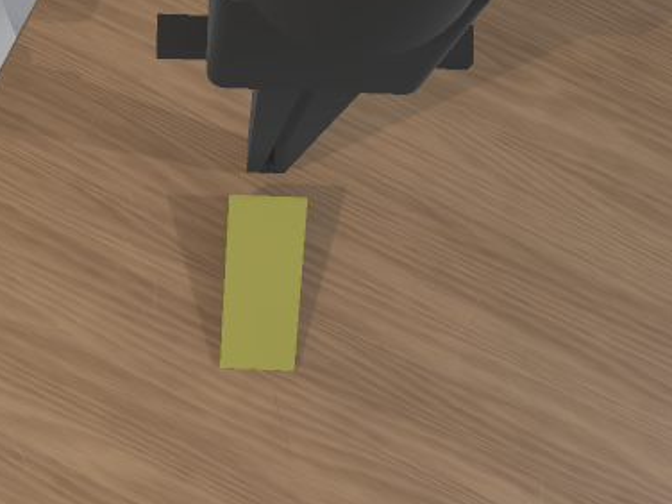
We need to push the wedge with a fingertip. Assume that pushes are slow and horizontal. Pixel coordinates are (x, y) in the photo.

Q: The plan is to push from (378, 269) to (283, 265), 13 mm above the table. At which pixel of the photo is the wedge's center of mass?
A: (261, 264)

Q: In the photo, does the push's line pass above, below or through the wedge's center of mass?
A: Through it

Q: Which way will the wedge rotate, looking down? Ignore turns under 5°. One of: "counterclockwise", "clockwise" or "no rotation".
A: no rotation
